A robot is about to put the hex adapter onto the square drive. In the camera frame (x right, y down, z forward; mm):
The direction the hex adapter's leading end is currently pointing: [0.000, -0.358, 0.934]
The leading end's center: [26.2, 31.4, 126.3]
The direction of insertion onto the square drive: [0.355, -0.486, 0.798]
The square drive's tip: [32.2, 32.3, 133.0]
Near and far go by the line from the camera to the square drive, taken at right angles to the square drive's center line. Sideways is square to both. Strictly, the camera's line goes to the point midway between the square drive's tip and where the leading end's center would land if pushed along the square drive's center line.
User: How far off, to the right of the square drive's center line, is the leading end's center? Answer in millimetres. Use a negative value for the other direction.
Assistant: -4
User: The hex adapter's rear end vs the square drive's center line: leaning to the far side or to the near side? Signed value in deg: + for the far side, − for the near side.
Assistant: -12
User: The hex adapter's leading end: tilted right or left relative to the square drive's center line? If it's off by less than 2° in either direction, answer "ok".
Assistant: left
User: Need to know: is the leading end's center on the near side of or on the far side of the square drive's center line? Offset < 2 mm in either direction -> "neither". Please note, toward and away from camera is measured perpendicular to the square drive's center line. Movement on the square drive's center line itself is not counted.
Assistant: near side
